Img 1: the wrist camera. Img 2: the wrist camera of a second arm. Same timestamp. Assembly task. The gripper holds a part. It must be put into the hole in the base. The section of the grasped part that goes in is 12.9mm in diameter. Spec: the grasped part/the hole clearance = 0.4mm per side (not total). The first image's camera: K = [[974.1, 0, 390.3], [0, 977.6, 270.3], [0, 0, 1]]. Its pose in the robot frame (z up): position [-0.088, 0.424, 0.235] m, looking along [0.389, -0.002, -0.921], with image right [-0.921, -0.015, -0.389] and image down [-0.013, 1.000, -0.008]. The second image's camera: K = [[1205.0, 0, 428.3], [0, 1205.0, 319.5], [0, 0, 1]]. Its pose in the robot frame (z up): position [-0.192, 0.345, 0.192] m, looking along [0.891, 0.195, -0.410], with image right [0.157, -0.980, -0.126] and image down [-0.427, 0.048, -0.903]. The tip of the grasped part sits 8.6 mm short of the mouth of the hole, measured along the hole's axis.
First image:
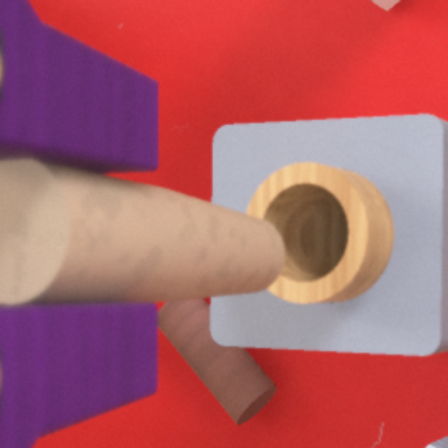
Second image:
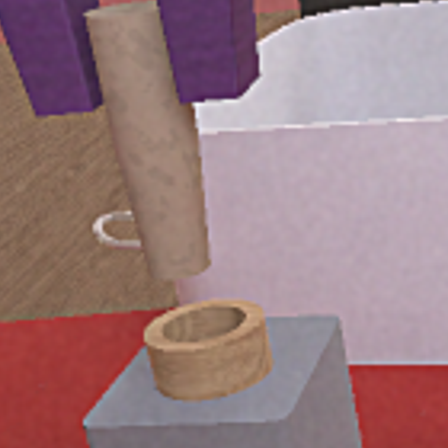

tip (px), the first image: (251, 255)
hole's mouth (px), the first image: (303, 232)
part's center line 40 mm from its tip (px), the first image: (22, 231)
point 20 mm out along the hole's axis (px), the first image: (224, 225)
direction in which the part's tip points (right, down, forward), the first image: [0.41, 0.04, 0.91]
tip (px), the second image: (180, 268)
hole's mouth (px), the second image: (203, 323)
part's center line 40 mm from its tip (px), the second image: (133, 16)
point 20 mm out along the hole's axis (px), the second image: (177, 206)
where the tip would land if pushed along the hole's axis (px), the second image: (191, 316)
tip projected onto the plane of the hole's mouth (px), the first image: (284, 256)
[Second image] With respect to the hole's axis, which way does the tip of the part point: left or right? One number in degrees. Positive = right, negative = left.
-2
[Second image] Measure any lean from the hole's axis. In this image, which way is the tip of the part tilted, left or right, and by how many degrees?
Left, 2 degrees
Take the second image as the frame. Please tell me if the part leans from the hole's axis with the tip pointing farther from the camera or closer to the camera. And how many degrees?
0°
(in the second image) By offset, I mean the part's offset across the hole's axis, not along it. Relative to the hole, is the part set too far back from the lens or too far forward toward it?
Too far back from the lens, 4.2 mm.
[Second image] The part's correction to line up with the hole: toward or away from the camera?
Toward
